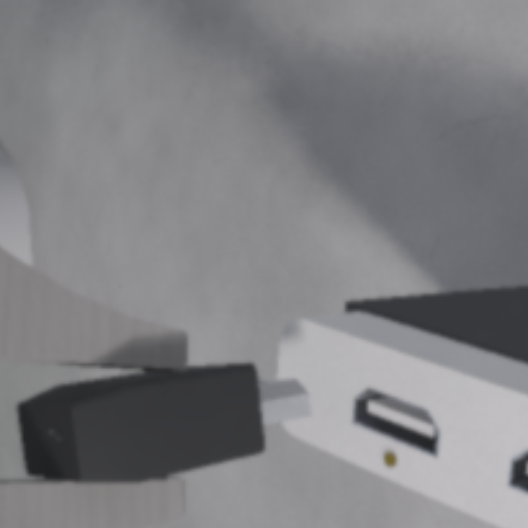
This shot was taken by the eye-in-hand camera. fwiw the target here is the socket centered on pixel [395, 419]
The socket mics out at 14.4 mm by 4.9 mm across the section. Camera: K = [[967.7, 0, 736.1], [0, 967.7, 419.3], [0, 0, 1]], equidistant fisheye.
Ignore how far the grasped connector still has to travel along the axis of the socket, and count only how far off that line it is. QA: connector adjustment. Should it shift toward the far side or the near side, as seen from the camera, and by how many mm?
Near side, 11.8 mm
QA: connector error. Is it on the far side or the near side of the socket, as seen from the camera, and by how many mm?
Far side, 11.8 mm
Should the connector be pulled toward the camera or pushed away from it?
pulled
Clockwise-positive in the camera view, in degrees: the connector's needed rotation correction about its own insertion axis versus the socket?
16°
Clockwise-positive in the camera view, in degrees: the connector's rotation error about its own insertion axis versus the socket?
-16°
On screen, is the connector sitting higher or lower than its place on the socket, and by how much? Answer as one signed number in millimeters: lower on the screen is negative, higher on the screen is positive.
+5.7 mm
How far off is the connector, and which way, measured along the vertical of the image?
5.7 mm toward the top
